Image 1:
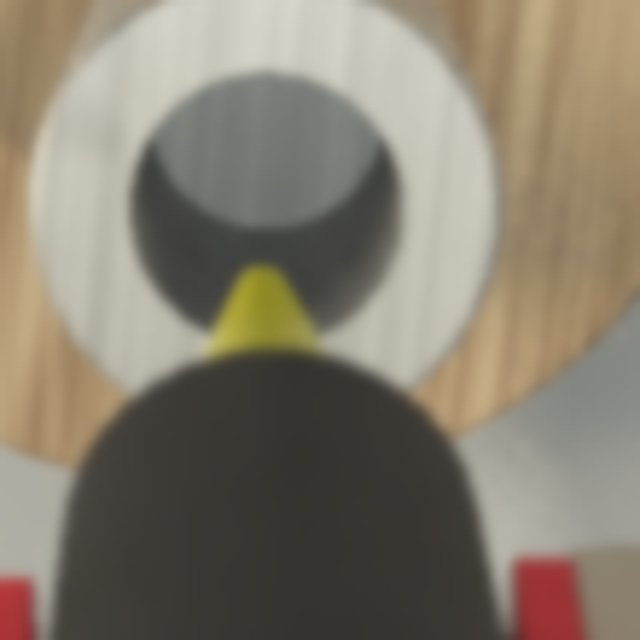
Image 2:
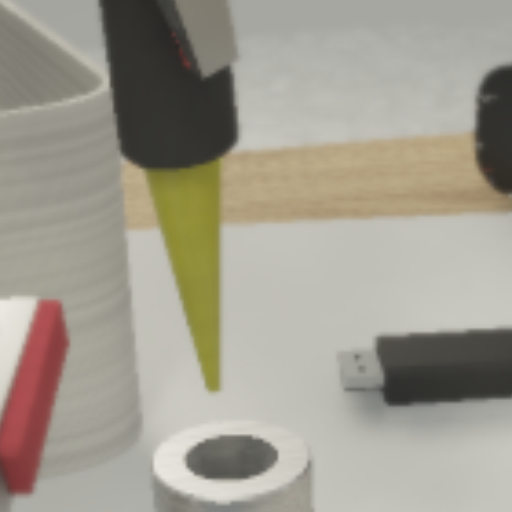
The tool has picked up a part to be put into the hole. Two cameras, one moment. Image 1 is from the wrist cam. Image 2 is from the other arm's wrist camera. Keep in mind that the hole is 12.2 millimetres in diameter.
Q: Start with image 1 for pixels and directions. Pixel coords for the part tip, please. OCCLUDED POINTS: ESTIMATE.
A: (262, 288)
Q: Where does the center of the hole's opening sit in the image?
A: (266, 211)
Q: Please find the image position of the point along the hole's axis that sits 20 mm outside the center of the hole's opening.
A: (266, 297)
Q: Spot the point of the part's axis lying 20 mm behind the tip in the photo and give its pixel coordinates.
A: (267, 436)
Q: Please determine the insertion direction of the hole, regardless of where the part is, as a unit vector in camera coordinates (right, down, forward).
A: [-0.02, -0.31, 0.95]
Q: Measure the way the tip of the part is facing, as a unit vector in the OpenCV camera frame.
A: [-0.03, -0.39, 0.92]
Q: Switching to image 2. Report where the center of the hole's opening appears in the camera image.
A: (230, 457)
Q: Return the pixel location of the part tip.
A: (214, 389)
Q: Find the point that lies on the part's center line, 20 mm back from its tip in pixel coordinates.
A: (193, 241)
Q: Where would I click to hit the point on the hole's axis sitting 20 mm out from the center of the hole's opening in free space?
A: (222, 314)
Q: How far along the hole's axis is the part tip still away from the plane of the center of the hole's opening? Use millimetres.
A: 10.0 mm
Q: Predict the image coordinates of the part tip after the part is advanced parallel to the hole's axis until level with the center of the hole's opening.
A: (219, 459)
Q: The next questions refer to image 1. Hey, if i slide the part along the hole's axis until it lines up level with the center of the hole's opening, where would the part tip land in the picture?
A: (262, 246)
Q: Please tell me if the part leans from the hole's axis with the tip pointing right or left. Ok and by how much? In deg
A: 1° left
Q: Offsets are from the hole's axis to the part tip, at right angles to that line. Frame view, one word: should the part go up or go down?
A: up
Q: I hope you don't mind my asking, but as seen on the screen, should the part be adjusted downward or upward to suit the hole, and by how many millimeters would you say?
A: Upward, 1.6 mm
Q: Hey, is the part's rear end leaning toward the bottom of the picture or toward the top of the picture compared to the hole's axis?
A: down
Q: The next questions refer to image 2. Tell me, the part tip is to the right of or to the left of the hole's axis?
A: left
